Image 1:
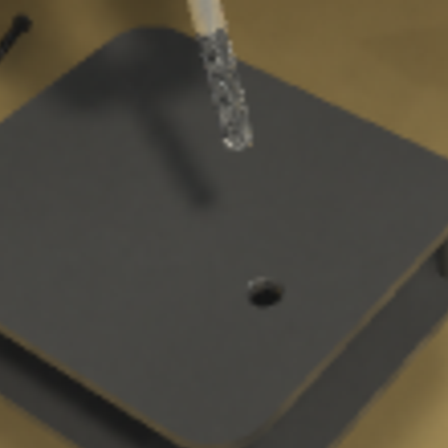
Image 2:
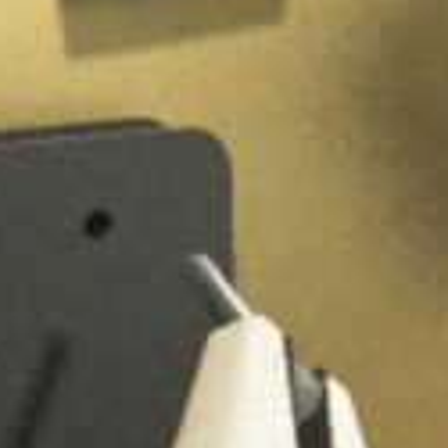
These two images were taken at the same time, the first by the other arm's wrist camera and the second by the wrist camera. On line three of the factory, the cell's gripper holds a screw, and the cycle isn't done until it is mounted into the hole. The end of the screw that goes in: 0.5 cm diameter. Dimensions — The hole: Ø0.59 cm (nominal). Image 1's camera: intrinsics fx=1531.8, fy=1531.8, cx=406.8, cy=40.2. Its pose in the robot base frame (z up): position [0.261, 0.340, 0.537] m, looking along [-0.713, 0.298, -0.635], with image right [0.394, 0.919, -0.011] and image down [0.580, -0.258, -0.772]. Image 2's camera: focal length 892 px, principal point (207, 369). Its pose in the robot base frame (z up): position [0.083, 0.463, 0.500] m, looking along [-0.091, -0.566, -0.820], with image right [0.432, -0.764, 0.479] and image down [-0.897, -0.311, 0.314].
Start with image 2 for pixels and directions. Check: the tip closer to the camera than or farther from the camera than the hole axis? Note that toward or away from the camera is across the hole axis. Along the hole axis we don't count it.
Farther
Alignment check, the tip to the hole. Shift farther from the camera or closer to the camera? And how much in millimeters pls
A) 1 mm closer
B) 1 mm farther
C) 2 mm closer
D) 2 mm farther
C
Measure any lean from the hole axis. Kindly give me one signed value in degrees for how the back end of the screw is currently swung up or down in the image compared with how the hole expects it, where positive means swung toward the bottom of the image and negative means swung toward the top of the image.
+17.0°
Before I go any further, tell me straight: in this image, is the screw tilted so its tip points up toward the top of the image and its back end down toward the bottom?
Yes
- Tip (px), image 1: (239, 142)
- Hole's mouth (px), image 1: (264, 291)
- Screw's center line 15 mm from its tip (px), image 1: (218, 59)
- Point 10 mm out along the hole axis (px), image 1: (260, 253)
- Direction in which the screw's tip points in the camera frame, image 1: [0.17, 0.89, 0.41]
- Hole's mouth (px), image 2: (98, 226)
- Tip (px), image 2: (194, 265)
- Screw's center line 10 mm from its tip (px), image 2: (216, 296)
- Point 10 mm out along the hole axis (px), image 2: (117, 235)
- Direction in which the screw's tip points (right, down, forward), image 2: [-0.37, -0.58, 0.73]
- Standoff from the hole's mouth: 38 mm
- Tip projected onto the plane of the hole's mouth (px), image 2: (108, 225)
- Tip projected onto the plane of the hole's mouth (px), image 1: (256, 299)
